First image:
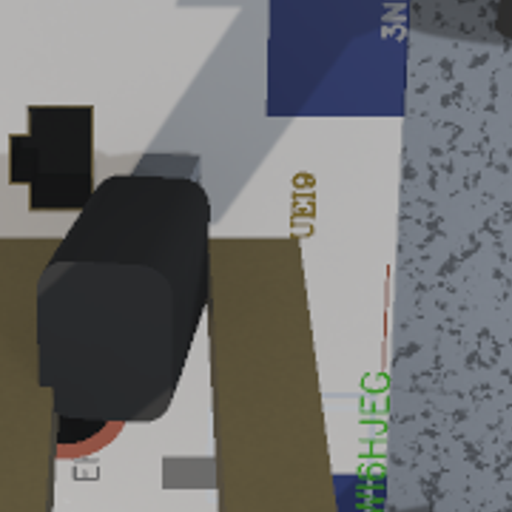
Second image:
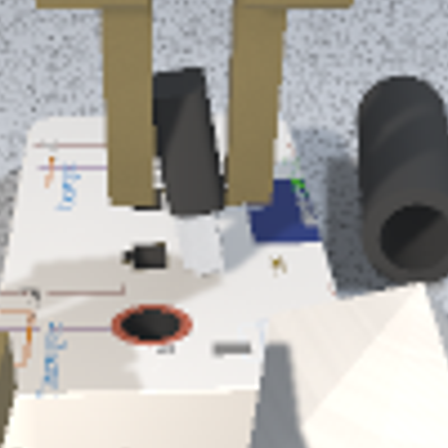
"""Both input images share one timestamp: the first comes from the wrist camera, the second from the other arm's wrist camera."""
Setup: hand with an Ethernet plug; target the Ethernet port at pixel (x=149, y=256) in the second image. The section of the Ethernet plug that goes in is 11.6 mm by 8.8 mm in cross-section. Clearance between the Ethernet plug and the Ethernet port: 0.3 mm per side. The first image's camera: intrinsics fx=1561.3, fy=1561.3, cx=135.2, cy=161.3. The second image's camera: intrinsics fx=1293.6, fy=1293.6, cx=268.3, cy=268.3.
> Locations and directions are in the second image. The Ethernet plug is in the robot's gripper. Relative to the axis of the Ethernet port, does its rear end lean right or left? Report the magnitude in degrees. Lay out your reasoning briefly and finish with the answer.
Tip at [208, 261]
30 mm back along its center line: [185, 137]
If it were straight, that would be at [209, 134]
The difference has a component of 24.0 px left
At about 4.78 px/mm, that's 24.0 / 4.78 = 5.0 mm
Its rear end leans asin(5.0 / 30) = 10° that way, so its tip points right
Answer: Left, 10°

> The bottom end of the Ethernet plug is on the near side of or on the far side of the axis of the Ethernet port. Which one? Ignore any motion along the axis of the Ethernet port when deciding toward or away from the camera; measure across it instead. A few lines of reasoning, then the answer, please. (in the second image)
The second image: tip at [208, 261], Ethernet port at [149, 256]
The first image: tip at [172, 201], Ethernet port at [60, 159]
Let g be the gap along the axis, d the offset away from the second image's camera, and s the offset to the right in the second image
s ≈ 13.1 mm
In the second image it looks -1.3 mm out along the axis: 0.89 g + 0.46 d - 0.01 s = -1.3
In the first image it looks 2.7 mm out along the axis: 0.28 g - 0.95 d - 0.14 s = 2.7
Solving: g = 1.0 mm, d = -4.5 mm
Answer: Near side

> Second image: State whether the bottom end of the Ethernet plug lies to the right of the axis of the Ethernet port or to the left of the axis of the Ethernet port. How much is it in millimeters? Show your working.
Tip at [208, 261], Ethernet port at [149, 256]
Gap along the axis ≈ 1.1 mm
Pushed straight in, it lands at [208, 265]
Its miss has a component of 59.2 px right
Scale that way ≈ 4.51 px/mm
Offset = 59.2 / 4.51 = 13.1 mm
Answer: Right, 13.1 mm

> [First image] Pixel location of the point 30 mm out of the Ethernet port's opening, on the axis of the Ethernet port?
[46, 242]

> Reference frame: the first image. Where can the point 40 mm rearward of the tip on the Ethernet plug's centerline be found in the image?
[109, 333]

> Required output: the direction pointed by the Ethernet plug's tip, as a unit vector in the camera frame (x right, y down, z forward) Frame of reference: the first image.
[0.17, -0.28, 0.95]

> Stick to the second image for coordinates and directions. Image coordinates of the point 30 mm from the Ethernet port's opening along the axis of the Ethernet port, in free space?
[147, 131]

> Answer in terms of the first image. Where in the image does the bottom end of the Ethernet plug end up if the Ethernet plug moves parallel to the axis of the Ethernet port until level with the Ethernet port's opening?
[172, 198]
